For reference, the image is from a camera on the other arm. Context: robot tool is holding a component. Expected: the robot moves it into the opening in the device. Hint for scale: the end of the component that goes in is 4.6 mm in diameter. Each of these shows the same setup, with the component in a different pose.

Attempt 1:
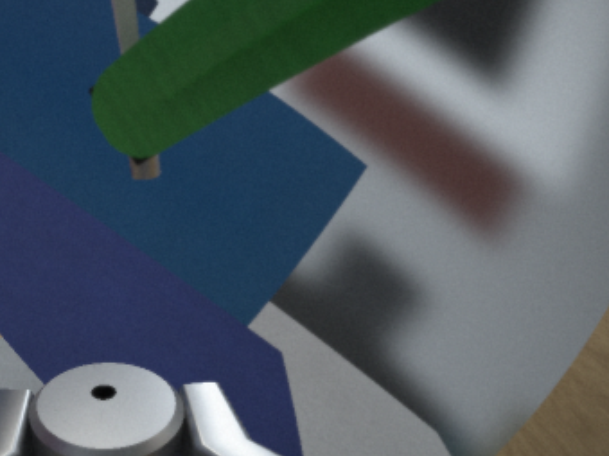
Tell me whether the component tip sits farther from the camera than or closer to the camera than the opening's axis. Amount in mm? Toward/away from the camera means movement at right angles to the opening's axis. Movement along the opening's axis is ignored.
5.2 mm closer
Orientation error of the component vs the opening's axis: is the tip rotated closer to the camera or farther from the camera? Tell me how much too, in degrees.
10° farther
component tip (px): [145, 175]

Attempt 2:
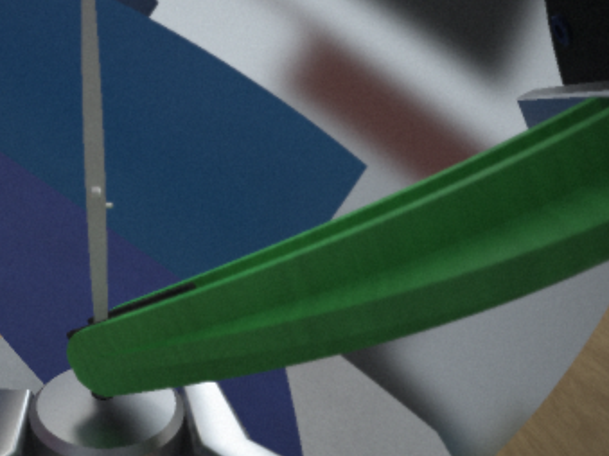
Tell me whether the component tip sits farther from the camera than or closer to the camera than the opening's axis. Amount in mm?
0.1 mm closer
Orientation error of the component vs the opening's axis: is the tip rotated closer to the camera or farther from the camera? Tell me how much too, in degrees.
0°
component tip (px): [104, 391]

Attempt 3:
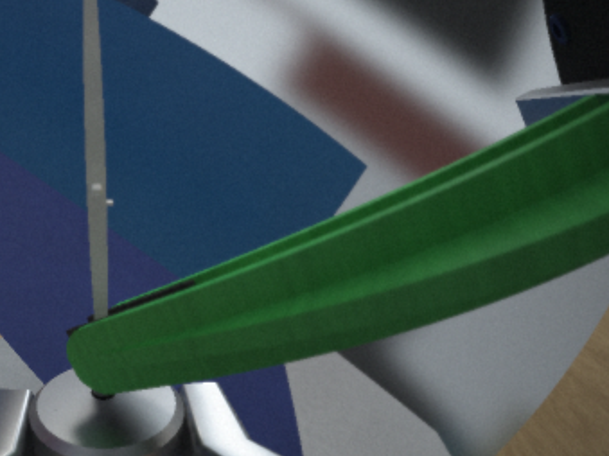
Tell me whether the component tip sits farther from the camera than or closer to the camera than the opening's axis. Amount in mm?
0.0 mm
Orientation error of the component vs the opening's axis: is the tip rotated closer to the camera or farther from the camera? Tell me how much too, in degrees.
0°
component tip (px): [103, 390]

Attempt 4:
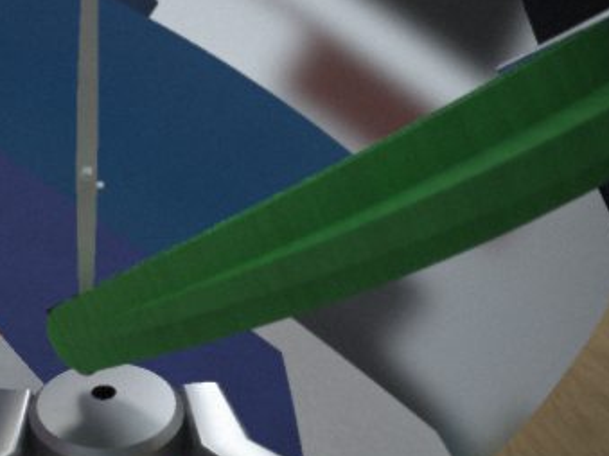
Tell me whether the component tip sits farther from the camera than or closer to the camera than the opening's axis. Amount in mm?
2.3 mm farther
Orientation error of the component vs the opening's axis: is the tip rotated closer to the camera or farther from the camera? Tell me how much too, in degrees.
7° farther
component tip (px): [86, 368]

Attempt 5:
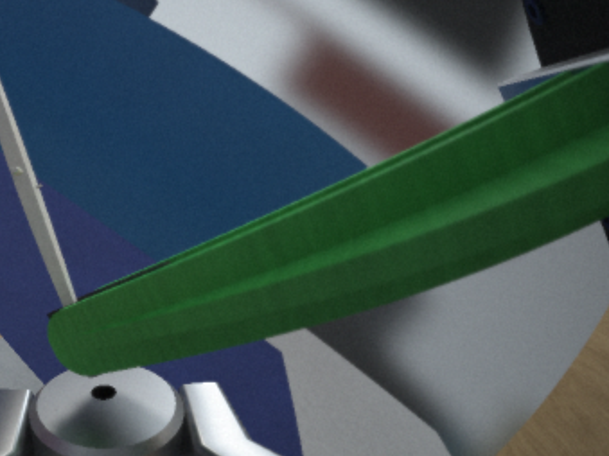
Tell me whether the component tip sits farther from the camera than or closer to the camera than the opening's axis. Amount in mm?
0.7 mm farther
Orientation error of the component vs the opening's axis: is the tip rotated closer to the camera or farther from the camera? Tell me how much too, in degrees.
15° closer
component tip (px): [97, 372]

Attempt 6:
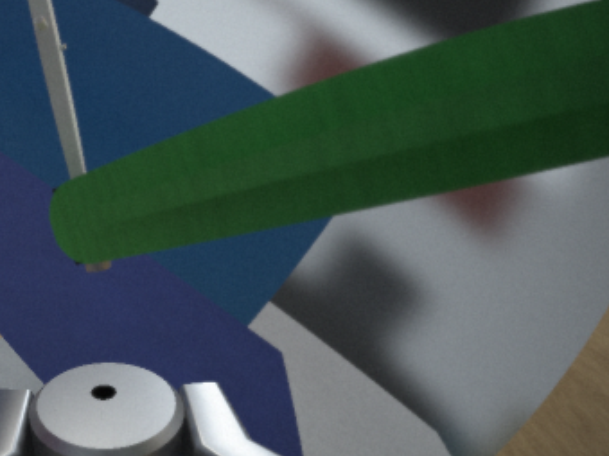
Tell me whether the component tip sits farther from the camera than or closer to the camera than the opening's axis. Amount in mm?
1.6 mm closer
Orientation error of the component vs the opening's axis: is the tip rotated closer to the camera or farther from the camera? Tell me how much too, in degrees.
8° closer
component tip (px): [99, 268]
